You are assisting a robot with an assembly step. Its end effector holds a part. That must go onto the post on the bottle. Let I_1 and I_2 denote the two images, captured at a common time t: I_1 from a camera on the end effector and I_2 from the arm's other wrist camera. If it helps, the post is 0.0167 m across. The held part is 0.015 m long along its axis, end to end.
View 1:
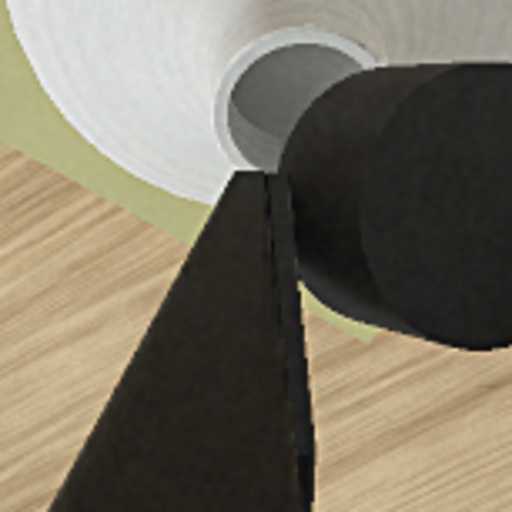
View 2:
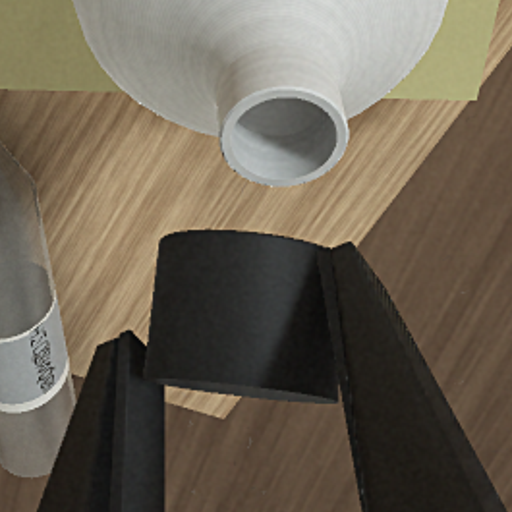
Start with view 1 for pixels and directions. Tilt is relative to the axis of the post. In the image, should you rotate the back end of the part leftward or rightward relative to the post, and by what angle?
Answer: Leftward, 26°

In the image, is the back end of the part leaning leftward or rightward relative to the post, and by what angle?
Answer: Rightward, 26°

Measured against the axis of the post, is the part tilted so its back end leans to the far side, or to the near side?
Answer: near side
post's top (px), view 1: [303, 114]
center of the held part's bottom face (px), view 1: [391, 196]
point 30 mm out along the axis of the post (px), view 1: [325, 295]
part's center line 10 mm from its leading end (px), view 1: [454, 203]
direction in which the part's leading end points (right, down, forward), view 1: [-0.36, -0.09, 0.93]
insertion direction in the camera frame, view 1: [0.01, -0.52, 0.85]
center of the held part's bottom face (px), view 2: [249, 249]
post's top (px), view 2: [283, 139]
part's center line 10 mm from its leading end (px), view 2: [243, 343]
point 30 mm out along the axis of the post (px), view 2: [314, 341]
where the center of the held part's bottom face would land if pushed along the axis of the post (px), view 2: [241, 159]
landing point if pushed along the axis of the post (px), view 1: [373, 113]
